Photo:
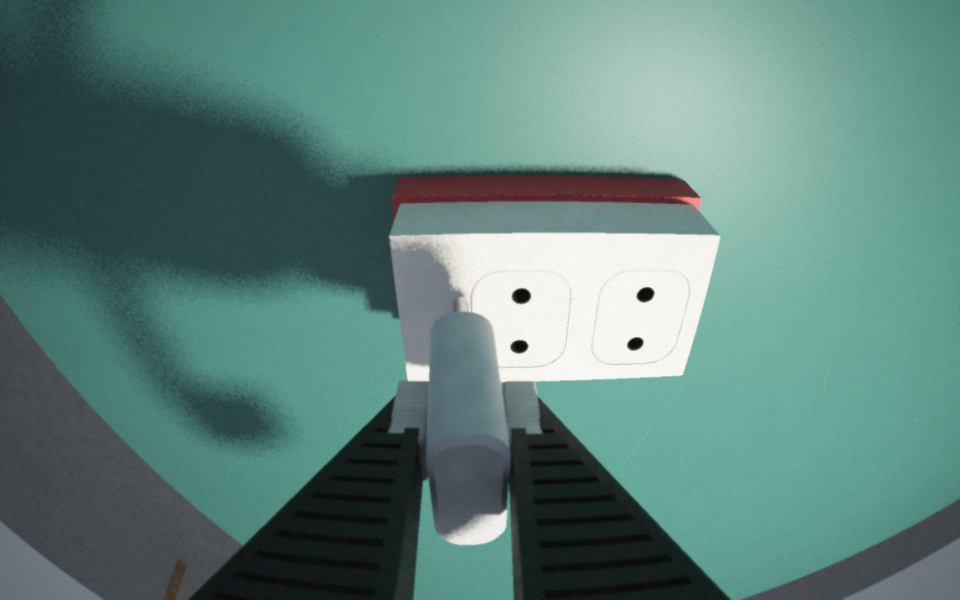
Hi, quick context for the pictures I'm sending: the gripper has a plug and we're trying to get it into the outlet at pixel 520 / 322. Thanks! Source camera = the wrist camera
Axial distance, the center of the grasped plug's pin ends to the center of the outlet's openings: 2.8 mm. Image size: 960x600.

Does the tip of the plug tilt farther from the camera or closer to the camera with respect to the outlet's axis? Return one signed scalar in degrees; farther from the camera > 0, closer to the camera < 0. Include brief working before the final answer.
If it were straight, the plug would be seen about 38° from end-on
It's seen about 36° from end-on
Its tail end leans 38 - 36 = 2° closer to the camera, so its tip points farther from the camera
Answer: +2

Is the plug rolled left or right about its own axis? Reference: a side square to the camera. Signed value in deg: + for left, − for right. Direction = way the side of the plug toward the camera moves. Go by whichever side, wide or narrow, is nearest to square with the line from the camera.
-1

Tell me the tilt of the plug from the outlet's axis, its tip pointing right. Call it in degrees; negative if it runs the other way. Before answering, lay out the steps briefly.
Tip at (461, 329)
50 mm back along its center line: (467, 461)
If it were straight, that would be at (455, 466)
The difference has a component of 12.5 px right
At about 4.51 px/mm, that's 12.5 / 4.51 = 2.8 mm
Its tail end leans asin(2.8 / 50) = 3° that way, so its tip points left
Answer: -3

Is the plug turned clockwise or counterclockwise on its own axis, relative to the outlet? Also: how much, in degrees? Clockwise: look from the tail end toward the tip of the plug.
1° clockwise

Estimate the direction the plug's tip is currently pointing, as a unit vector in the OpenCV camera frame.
[-0.06, -0.54, 0.84]

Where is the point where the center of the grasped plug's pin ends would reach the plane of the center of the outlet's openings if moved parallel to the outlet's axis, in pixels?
(461, 323)

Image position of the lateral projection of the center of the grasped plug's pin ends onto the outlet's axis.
(521, 328)
